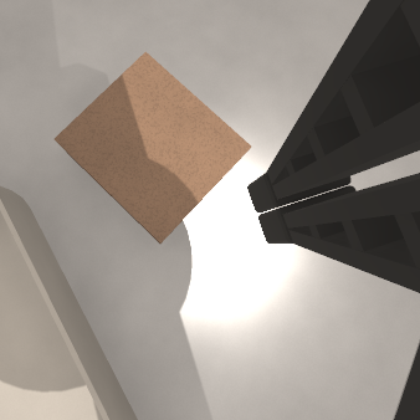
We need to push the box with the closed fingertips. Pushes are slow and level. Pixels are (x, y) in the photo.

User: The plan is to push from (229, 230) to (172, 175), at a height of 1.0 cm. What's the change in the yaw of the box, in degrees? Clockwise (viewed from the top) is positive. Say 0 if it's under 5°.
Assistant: 0
